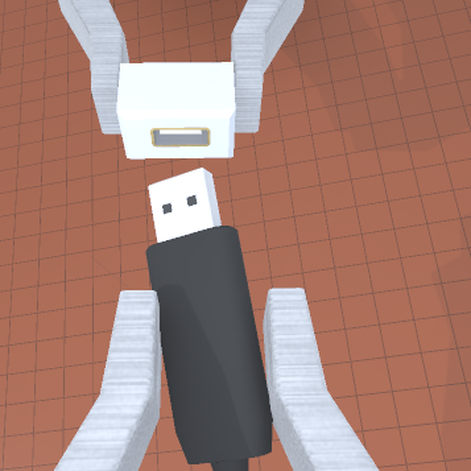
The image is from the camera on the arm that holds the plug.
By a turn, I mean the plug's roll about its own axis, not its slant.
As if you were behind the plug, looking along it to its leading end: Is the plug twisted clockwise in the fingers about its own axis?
No

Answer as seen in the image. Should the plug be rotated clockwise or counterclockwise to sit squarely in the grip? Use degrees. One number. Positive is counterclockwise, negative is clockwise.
-24

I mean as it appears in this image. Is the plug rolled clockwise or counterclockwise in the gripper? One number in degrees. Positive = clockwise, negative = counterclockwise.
-24

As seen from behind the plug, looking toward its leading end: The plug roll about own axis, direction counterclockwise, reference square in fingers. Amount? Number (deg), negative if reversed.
24
